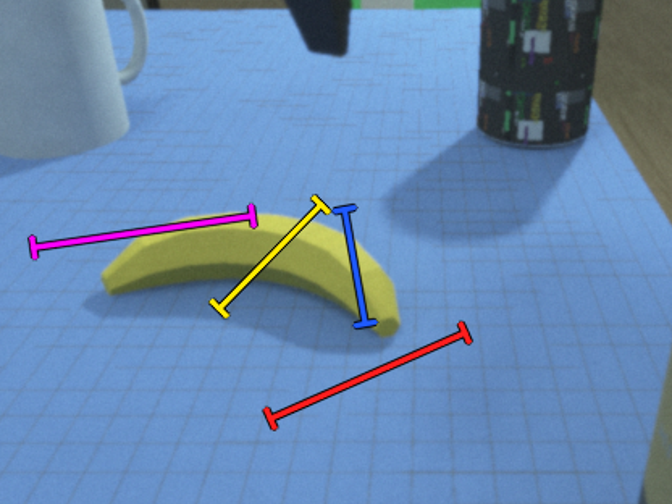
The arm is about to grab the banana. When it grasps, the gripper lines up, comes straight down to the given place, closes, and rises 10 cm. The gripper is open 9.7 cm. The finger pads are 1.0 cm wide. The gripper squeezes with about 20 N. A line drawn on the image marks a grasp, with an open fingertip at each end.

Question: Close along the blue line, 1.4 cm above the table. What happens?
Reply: It slips out of the fingers as they lift.
